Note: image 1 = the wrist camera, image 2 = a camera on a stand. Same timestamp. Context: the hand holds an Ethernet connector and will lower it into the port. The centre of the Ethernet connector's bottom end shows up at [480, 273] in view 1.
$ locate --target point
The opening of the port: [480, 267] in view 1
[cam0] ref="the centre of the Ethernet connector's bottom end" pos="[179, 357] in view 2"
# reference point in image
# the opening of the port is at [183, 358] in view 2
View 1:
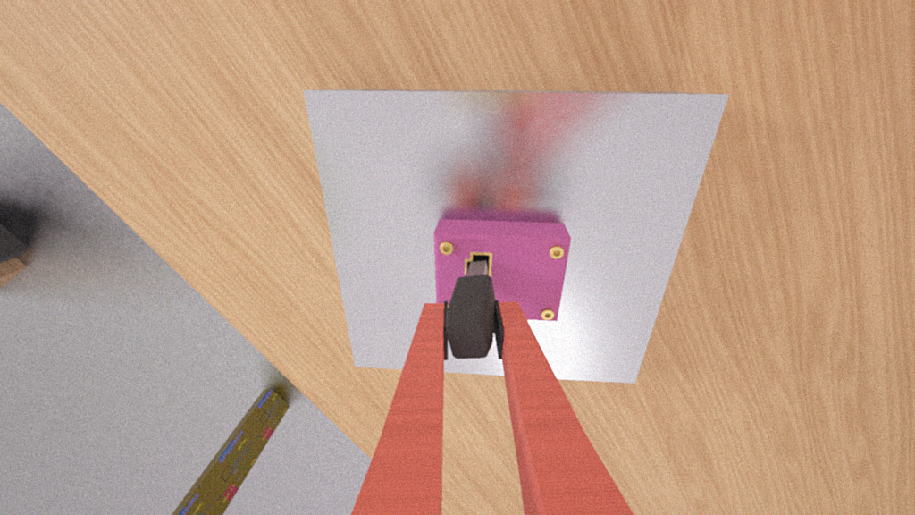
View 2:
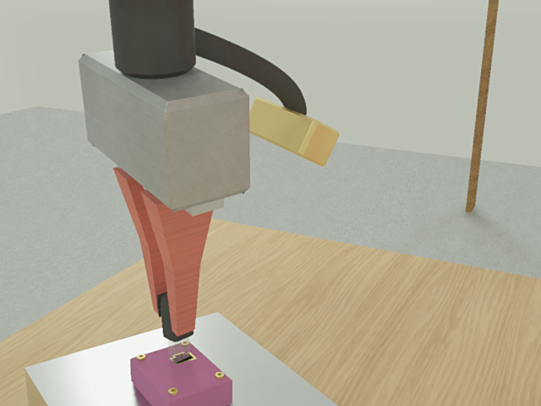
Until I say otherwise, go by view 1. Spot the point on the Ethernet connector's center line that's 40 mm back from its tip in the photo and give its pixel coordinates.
[467, 337]
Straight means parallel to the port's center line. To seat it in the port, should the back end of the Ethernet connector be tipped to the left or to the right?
right
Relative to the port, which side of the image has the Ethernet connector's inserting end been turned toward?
Right
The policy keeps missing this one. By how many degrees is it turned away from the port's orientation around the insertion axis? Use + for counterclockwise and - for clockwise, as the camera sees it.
11.0°
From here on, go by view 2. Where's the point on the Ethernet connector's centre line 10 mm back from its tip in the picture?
[178, 343]
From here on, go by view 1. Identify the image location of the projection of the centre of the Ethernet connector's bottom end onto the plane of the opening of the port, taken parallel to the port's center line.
[480, 272]
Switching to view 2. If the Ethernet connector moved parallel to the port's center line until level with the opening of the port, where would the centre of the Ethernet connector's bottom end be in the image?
[179, 359]
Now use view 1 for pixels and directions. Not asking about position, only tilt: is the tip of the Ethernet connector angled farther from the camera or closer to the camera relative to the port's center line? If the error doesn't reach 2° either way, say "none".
none
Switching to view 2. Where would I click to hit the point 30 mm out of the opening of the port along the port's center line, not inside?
[181, 315]
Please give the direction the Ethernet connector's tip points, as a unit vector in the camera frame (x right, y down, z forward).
[0.03, 0.97, 0.26]
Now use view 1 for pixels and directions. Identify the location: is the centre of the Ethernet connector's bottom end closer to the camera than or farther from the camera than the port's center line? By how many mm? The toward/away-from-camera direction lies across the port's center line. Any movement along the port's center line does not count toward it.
farther, 2 mm
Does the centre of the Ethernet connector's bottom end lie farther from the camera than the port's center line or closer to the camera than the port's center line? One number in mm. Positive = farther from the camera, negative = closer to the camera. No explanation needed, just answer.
+2
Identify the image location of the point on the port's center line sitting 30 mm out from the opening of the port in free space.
[478, 310]
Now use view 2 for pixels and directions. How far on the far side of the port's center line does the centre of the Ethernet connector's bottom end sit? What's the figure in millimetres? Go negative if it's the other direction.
-1
